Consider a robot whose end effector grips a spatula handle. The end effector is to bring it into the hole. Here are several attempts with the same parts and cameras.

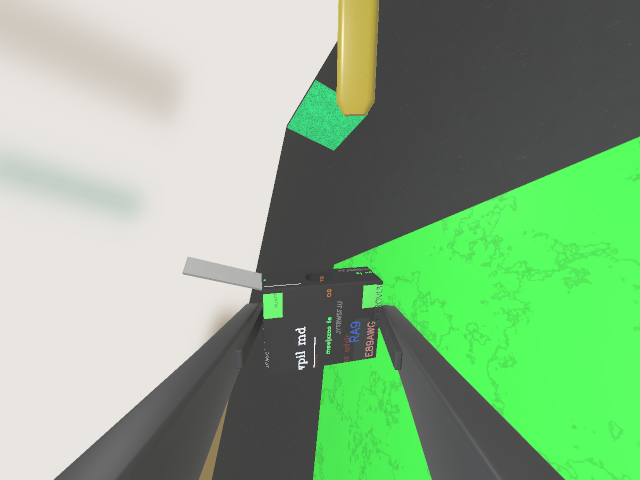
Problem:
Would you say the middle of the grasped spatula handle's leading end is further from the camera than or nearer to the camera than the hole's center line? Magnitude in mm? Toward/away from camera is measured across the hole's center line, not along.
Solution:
11.8 mm nearer
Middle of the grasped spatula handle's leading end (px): [354, 115]
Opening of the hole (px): [324, 276]
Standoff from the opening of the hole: 64.1 mm

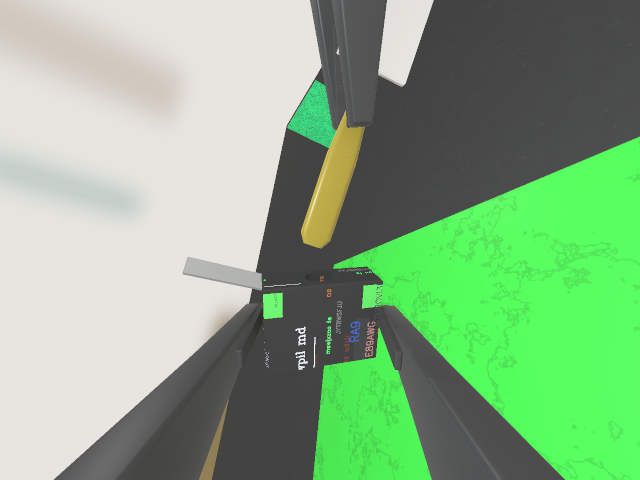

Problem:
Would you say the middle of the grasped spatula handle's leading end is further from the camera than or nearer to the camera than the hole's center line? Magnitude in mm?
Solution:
6.3 mm nearer
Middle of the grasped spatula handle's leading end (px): [312, 245]
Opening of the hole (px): [324, 276]
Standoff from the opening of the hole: 16.0 mm

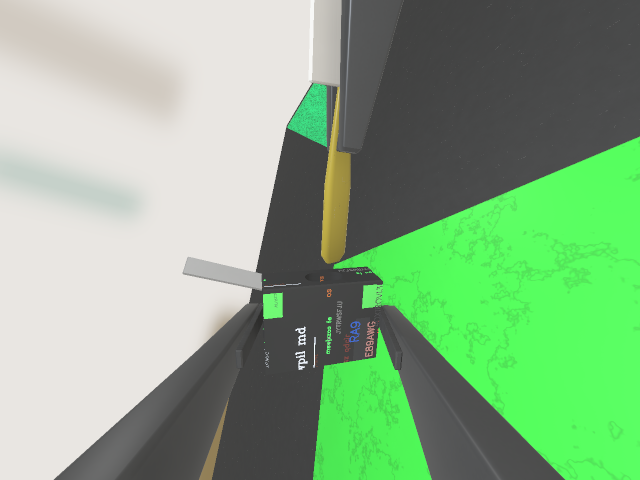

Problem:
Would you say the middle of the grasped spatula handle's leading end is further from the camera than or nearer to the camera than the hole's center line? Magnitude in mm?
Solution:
12.3 mm further
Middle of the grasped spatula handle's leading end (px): [332, 261]
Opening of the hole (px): [324, 276]
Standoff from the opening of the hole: 2.8 mm

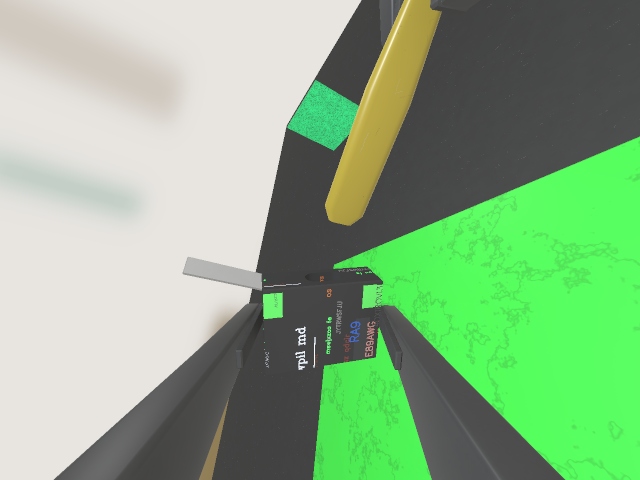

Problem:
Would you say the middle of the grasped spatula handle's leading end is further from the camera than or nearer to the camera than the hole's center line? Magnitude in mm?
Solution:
26.8 mm nearer
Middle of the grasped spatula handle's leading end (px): [339, 221]
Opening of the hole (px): [324, 276]
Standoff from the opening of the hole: 30.6 mm

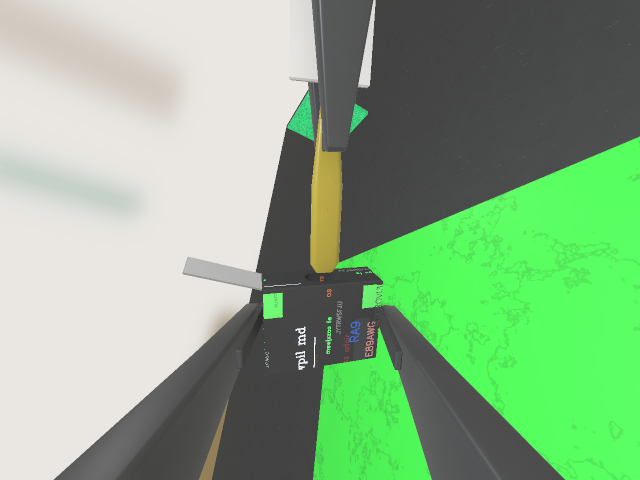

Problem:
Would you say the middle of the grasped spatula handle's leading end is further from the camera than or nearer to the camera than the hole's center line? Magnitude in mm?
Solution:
0.0 mm
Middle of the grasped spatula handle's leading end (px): [324, 271]
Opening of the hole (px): [324, 276]
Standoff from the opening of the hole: 2.4 mm

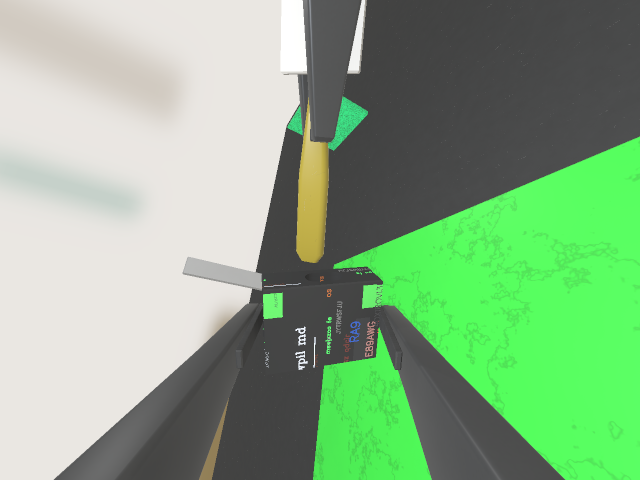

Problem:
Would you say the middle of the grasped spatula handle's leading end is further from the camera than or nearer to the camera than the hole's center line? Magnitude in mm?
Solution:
3.3 mm further
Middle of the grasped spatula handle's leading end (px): [309, 260]
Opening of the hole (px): [324, 276]
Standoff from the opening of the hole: 6.0 mm

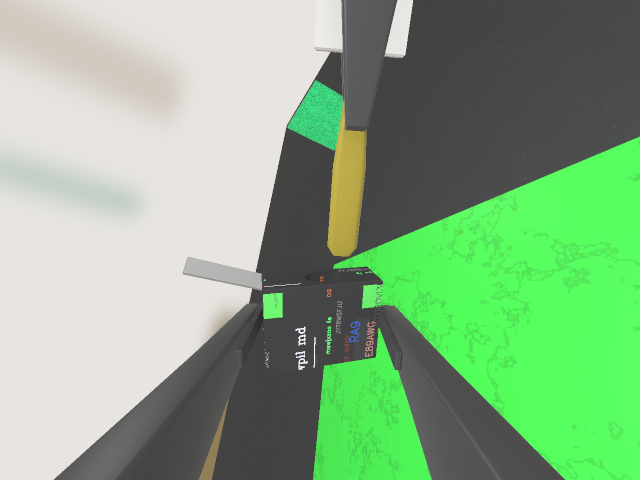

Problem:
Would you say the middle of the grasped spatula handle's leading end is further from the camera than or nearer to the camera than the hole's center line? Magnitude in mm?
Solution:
0.7 mm further
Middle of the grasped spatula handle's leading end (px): [341, 254]
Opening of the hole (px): [324, 276]
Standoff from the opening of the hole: 10.2 mm
